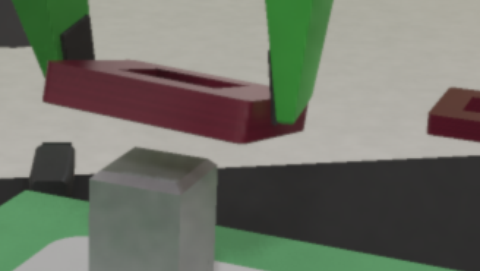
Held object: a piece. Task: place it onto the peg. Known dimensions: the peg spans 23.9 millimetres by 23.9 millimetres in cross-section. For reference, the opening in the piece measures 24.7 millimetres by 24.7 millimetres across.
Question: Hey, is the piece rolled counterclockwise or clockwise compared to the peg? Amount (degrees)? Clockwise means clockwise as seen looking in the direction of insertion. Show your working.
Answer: Across its bottom, its midline runs from [86, 97] to [277, 137]
Matched to the peg, that would run from [86, 97] to [277, 137]
So it's rolled about 0°
Final answer: 0°

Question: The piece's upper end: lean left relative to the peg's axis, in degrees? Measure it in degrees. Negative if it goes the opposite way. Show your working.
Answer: Bottom at [178, 117]
10 mm back along its center line: [185, 76]
If it were straight, that would be at [179, 76]
The difference has a component of 5.7 px right
At about 4.21 px/mm, that's 5.7 / 4.21 = 1.4 mm
Its upper end leans asin(1.4 / 10) = 8° that way, so its bottom points left
Final answer: -8

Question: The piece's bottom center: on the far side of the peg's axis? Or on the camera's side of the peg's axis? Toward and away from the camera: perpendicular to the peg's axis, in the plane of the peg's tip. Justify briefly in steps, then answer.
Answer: Bottom at [178, 117], peg at [154, 164]
Gap along the axis ≈ 12.9 mm
Pushed straight on, it lands at [176, 168]
Its miss has a component of 3.5 px towards the camera
Scale that way ≈ 1.37 px/mm
Offset = 3.5 / 1.37 = 2.6 mm
Final answer: camera's side

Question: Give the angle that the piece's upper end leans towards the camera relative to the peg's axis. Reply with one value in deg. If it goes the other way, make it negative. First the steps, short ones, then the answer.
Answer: If it were straight, the piece would be seen about 73° from end-on
It's seen about 83° from end-on
Its upper end leans 83 - 73 = 10° away from the camera, so its bottom points towards the camera
Final answer: -10

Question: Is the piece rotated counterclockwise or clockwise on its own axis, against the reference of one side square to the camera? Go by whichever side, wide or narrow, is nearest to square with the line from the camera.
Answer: clockwise

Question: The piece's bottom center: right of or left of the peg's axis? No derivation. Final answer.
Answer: right

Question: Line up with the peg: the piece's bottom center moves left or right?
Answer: left
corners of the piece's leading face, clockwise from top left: [37, 101], [127, 94], [305, 131], [242, 145]
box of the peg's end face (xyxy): [100, 146, 207, 183]
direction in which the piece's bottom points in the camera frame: [-0.16, 0.98, 0.11]
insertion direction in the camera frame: [-0.02, 0.96, 0.29]
